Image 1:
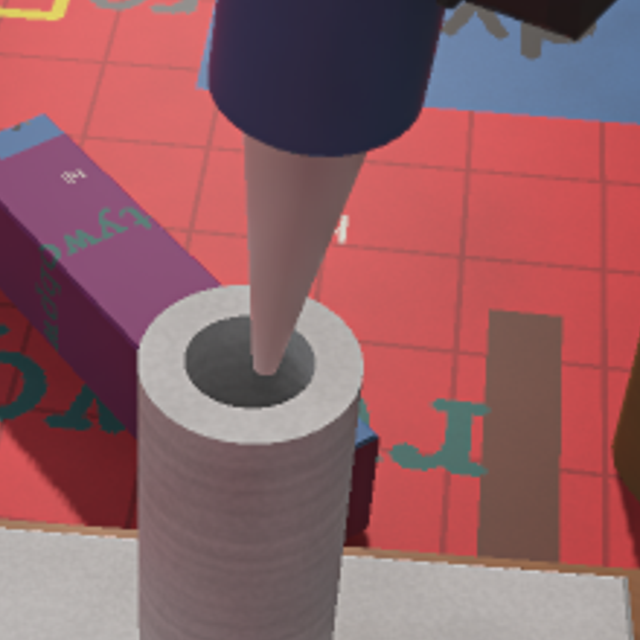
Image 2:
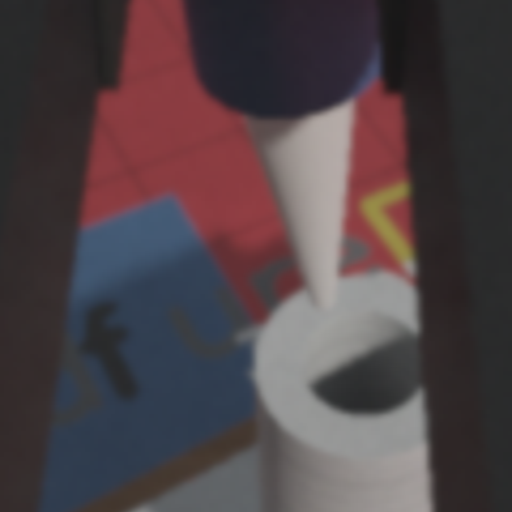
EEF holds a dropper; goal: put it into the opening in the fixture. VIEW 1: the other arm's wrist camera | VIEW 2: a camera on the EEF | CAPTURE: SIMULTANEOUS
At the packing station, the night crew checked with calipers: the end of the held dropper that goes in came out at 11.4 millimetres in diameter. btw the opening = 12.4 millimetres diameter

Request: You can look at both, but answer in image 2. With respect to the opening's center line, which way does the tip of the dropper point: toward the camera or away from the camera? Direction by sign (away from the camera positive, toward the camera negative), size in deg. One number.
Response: 0
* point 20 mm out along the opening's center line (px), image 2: [368, 223]
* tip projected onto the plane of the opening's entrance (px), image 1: [263, 401]
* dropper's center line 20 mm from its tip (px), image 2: [304, 158]
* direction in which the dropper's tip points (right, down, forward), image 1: [0.00, 0.66, 0.75]
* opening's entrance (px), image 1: [249, 361]
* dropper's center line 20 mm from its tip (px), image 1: [293, 207]
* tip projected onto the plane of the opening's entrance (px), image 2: [322, 331]
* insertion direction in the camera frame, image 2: [-0.01, 0.81, 0.59]
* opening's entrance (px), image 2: [364, 362]
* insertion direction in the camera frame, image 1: [0.07, 0.70, 0.71]
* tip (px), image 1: [265, 366]
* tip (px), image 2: [323, 300]

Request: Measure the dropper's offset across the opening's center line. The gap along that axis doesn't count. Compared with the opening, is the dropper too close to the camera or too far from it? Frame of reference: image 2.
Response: Too far

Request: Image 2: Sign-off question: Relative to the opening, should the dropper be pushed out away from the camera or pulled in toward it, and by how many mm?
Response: In toward the camera, 3.5 mm
